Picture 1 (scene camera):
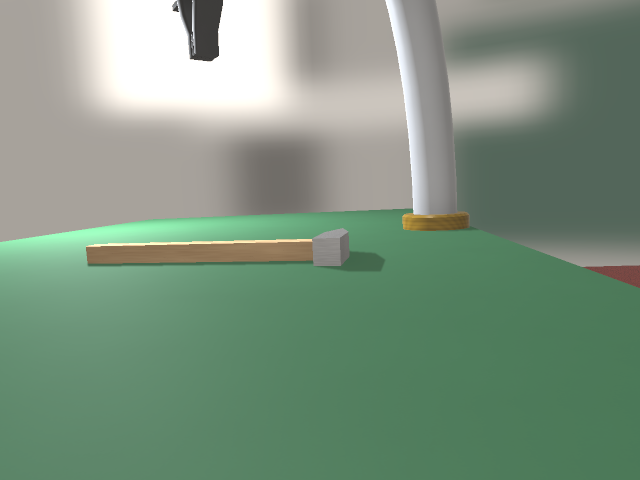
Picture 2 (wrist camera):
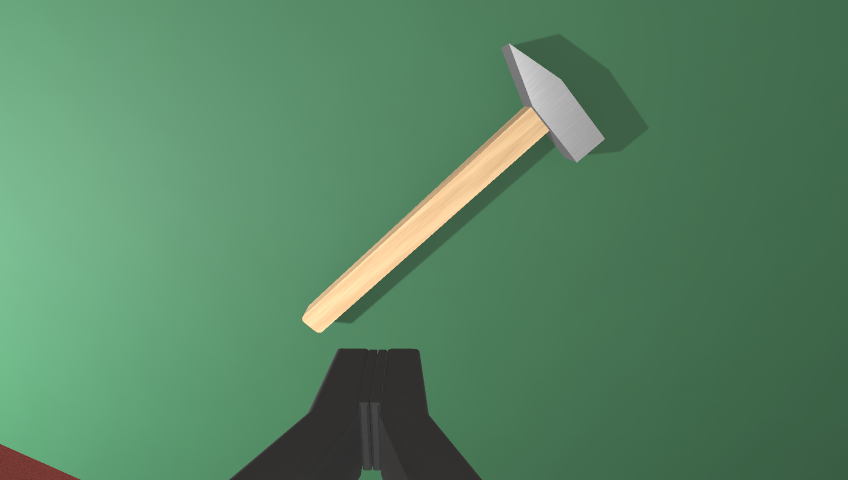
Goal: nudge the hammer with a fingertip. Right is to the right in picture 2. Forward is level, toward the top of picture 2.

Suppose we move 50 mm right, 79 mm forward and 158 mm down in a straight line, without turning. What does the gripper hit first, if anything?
Nothing
